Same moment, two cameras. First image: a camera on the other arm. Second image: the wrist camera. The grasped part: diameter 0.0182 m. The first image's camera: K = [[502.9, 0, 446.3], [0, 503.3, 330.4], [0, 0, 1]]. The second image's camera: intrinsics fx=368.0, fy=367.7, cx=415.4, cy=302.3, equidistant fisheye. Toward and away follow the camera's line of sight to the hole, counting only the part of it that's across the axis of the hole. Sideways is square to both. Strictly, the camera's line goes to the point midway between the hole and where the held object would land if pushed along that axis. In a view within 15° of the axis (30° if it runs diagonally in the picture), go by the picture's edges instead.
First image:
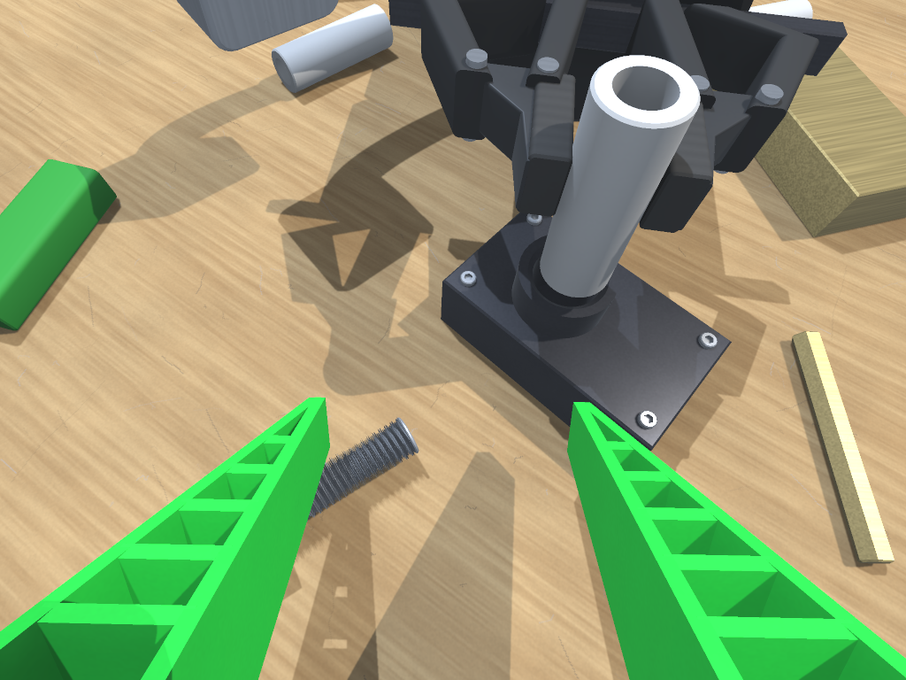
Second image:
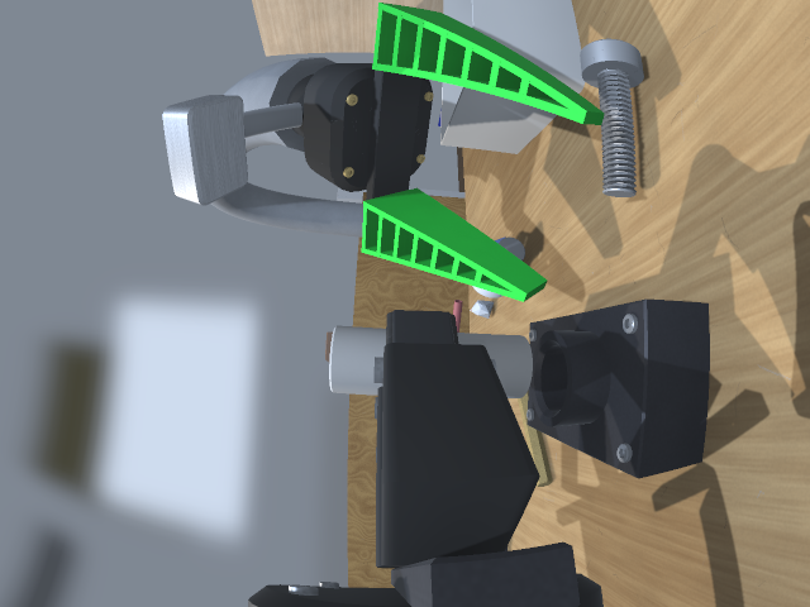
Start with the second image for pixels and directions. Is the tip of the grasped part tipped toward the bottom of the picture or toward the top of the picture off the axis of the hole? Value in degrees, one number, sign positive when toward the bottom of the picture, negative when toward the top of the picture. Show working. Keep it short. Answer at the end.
Tip at [519, 366]
50 mm back along its center line: [342, 359]
If it were straight, that would be at [342, 362]
The difference has a component of 3.2 px toward the top of the picture
At about 3.67 px/mm, that's 3.2 / 3.67 = 0.9 mm
Its back end leans asin(0.9 / 50) = 1° that way, so its tip points toward the bottom of the picture
So: 1
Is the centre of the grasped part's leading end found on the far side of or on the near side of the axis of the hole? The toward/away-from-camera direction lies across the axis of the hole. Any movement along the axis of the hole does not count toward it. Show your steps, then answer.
The second image: tip at [519, 366], hole at [549, 378]
The first image: tip at [575, 267], hole at [568, 273]
Let g be the gap along the axis, d the offset away from the second image's camera, and s the offset downward in the second image
s ≈ -3.6 mm
In the second image it looks 8.6 mm out along the axis: 0.9 g + 0.43 d + 0.01 s = 8.6
In the first image it looks 0.9 mm across the axis (right is positive): 0.97 d + 0.24 s = 0.9
Solving: g = 8.7 mm, d = 1.8 mm
So: Far side
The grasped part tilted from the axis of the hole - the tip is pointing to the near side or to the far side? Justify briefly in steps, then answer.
If it were straight, the grasped part would be seen about 69° from end-on
It's seen about 67° from end-on
Its back end leans 69 - 67 = 2° to the near side, so its tip points to the far side
So: Far side
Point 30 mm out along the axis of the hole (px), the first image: [601, 199]
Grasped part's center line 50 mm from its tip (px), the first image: [640, 100]
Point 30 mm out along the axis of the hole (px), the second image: [448, 379]
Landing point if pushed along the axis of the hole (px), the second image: [546, 366]
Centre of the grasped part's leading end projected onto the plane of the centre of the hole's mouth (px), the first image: [566, 285]
